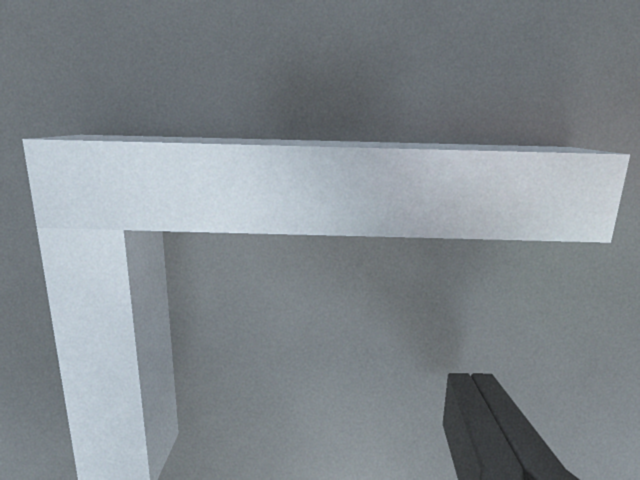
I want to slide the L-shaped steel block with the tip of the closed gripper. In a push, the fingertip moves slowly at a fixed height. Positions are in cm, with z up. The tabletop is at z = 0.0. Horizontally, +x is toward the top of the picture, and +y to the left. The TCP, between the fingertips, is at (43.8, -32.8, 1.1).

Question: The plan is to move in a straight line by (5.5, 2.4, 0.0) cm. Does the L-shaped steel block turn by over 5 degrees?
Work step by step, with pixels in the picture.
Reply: The push goes from (467, 400) to (366, 150).
In the picture, it goes mostly up.
The center of mass is at (244, 249).
The push's line passes right of the center of mass.
Pushing up, right of the center of mass, turns it counterclockwise.
Answer: Yes.

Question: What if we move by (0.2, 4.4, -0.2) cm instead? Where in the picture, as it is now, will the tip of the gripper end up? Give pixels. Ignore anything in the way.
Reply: (271, 386)
